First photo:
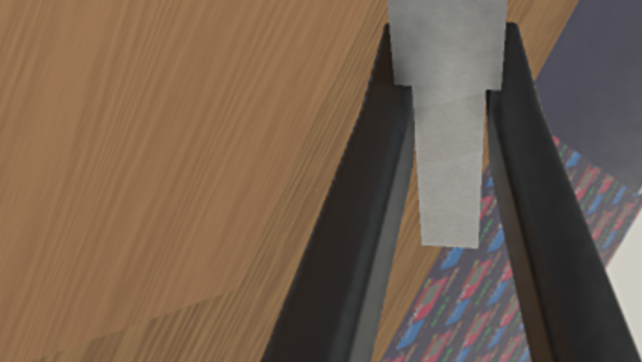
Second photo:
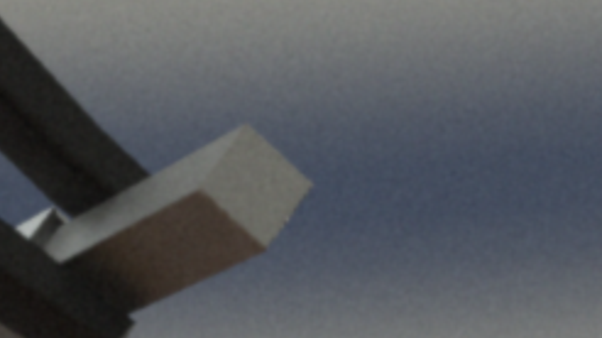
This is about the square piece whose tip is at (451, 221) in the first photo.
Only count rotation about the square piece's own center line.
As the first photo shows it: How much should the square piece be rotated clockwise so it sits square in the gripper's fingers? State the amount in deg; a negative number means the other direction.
-3.6
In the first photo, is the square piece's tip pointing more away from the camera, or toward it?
Away
